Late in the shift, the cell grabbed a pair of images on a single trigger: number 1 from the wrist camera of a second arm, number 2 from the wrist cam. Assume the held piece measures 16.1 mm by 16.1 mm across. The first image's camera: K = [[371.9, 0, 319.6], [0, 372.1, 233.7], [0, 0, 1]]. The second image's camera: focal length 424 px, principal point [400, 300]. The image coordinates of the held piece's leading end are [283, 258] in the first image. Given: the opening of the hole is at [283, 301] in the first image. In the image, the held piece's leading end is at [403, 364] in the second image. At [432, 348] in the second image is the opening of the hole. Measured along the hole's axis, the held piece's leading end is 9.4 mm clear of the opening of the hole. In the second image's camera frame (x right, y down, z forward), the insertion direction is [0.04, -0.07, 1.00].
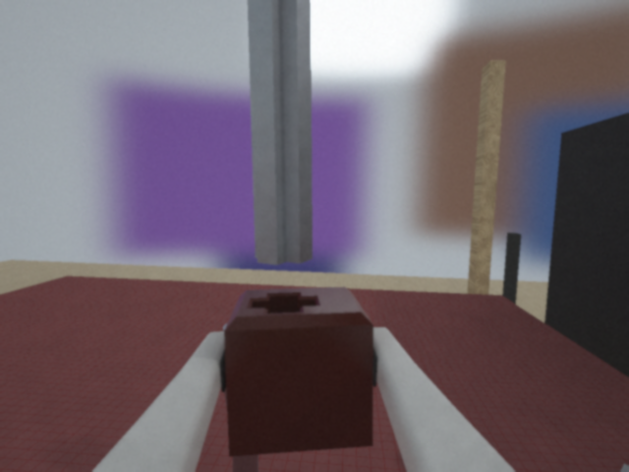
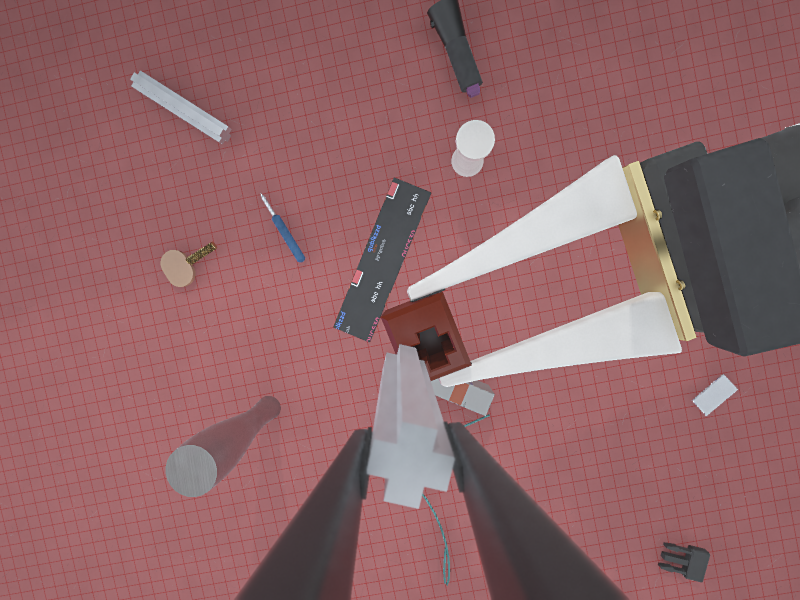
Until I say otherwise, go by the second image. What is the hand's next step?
Tilt the held piece's rear end 2.4° to the left, pivoting on its tip. Turn it 34.9° anticlockwise, as seen from its rear end. Move the held piece 0.0126 m to the right and 0.0049 m toward the top of the picture. Then guide it straight in.
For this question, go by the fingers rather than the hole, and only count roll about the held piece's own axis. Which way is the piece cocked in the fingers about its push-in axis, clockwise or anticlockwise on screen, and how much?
clockwise, 17.1°
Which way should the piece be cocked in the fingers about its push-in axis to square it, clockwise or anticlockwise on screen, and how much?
anticlockwise, 17.1°
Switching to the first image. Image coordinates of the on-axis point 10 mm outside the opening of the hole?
[283, 265]
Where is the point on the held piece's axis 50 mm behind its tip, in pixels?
[280, 84]
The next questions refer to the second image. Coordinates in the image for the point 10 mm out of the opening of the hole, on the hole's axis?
[433, 353]
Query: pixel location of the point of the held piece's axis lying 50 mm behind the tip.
[405, 399]
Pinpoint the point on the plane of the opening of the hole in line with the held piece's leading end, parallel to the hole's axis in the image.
[404, 359]
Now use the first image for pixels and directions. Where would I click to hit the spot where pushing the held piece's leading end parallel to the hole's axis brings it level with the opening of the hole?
[284, 289]
